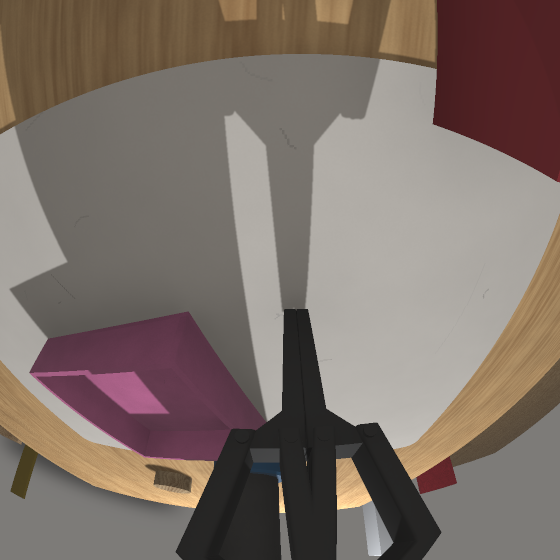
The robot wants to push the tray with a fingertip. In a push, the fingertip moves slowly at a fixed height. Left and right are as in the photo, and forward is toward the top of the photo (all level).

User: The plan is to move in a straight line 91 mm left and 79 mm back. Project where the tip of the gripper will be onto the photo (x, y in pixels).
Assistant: (162, 397)

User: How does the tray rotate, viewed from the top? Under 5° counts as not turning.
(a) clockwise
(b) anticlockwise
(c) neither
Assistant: c

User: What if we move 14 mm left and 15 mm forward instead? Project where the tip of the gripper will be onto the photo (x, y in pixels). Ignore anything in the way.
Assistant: (264, 299)
